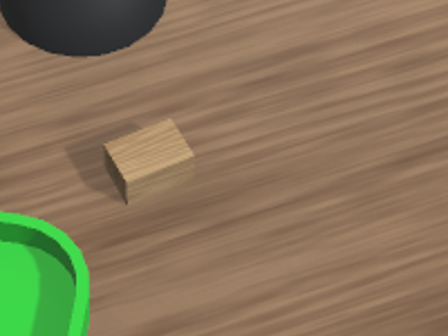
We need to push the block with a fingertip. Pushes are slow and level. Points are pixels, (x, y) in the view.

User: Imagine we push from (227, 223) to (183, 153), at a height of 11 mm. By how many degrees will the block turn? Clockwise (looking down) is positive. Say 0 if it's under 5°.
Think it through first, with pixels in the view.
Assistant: In the view, it goes mostly up.
The center of mass is at (149, 161). Projected to the push's height, it's at (149, 156).
The push's line passes right of the center of mass.
Pushing up, right of the center of mass, turns it counterclockwise.
Answer: -45
